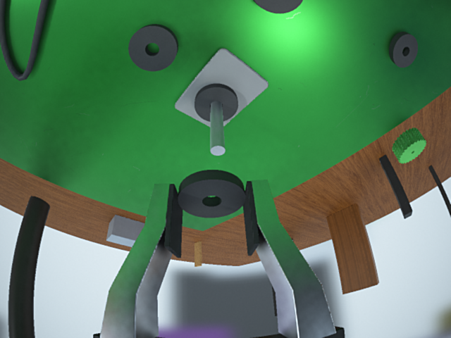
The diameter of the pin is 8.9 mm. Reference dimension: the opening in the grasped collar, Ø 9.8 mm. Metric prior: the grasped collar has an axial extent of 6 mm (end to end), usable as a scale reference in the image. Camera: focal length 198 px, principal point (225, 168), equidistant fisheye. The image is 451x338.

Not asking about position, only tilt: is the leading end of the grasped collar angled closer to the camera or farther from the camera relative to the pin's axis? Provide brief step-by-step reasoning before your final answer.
If it were straight, the grasped collar would be seen about 60° from end-on
It's seen about 53° from end-on
Its back end leans 60 - 53 = 7° closer to the camera, so its leading end points farther from the camera
Final answer: farther
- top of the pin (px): (217, 150)
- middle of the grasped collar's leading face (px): (211, 191)
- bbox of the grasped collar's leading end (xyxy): [178, 169, 243, 208]
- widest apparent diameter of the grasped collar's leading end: 65 px
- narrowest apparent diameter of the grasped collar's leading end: 40 px
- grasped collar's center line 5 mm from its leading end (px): (211, 199)
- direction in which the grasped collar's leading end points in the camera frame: [-0.08, -0.73, 0.68]
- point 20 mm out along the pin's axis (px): (218, 178)
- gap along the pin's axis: 28.7 mm
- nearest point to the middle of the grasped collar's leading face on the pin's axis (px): (219, 192)
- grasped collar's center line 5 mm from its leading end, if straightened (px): (211, 200)
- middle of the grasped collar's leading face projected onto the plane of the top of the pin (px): (211, 149)
